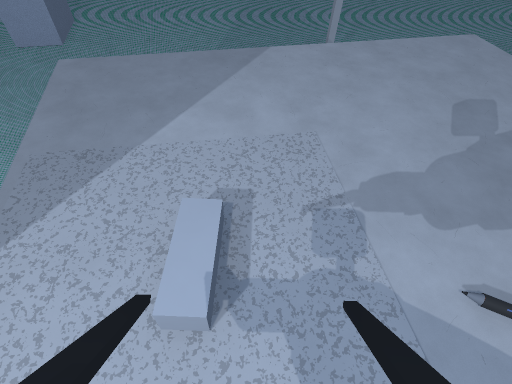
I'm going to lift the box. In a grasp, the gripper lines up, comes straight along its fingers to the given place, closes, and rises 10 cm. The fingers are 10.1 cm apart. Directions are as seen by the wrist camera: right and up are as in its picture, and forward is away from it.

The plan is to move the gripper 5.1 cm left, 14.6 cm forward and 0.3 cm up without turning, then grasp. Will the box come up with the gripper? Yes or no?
Yes

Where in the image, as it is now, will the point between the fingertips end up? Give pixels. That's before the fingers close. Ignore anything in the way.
(201, 245)

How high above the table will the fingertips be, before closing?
0.7 cm

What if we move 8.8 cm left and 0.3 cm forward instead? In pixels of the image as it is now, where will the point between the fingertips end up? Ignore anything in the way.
(83, 298)

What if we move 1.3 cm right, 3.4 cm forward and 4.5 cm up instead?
(269, 210)
